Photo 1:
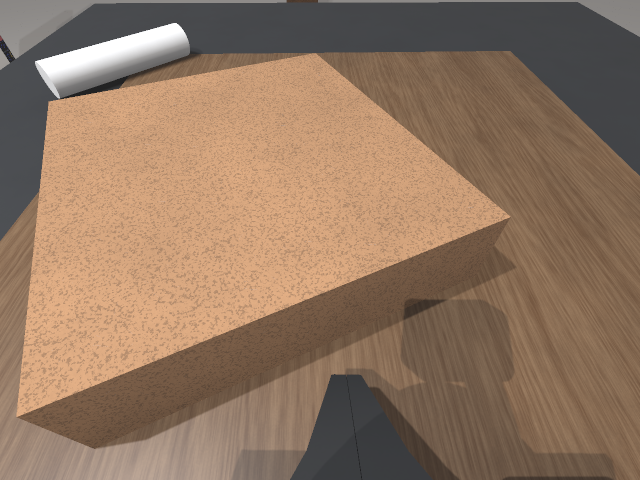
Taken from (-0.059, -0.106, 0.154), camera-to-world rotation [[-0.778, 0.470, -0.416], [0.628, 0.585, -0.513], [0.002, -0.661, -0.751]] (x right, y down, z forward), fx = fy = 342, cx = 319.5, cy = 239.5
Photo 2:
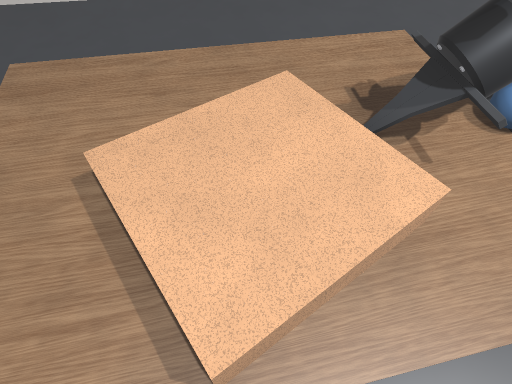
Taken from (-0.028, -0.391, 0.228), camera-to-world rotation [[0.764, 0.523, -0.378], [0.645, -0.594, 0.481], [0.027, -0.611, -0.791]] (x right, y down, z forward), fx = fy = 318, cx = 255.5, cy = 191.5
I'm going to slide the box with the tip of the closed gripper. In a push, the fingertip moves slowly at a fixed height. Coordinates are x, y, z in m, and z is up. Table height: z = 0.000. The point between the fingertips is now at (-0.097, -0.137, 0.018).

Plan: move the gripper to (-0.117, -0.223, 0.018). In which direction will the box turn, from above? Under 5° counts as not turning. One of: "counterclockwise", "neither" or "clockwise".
neither

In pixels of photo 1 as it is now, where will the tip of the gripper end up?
(268, 229)

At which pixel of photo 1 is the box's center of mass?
(243, 181)
